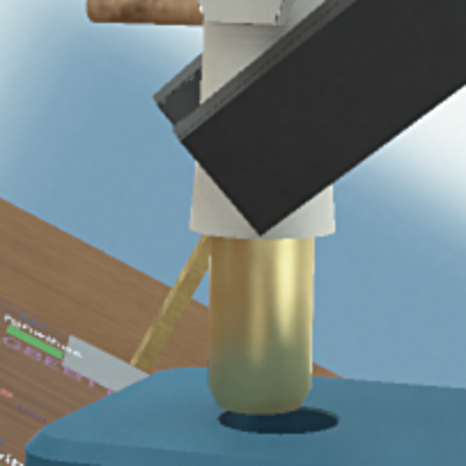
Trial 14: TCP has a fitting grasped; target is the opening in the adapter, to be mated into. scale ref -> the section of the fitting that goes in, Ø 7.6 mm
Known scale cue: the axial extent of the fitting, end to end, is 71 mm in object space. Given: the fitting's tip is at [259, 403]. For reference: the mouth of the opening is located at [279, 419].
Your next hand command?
Shift the fitting 1.5 mm right and 1.3 mm toward the camera. Then slide it straight in.

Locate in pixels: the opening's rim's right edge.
[338, 419]

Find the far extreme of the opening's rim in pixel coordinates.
[279, 405]

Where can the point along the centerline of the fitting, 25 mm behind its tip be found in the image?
[265, 61]

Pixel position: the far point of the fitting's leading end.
[259, 392]

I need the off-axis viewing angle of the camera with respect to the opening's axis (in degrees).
76°

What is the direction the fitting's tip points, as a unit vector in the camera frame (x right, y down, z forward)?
[-0.03, 0.98, 0.18]

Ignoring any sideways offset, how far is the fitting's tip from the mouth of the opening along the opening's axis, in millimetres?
0.9 mm

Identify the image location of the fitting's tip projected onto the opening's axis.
[279, 407]

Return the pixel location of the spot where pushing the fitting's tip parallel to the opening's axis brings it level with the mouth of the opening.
[259, 414]

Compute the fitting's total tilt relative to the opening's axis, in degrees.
2°
